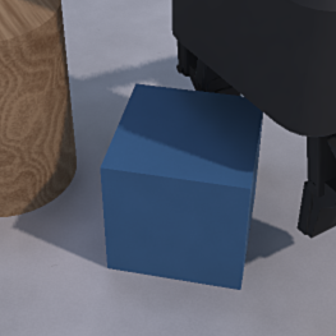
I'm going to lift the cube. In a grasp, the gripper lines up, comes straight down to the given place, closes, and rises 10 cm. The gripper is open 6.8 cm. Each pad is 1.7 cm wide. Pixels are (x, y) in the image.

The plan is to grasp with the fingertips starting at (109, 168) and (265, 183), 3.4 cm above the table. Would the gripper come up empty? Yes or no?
No
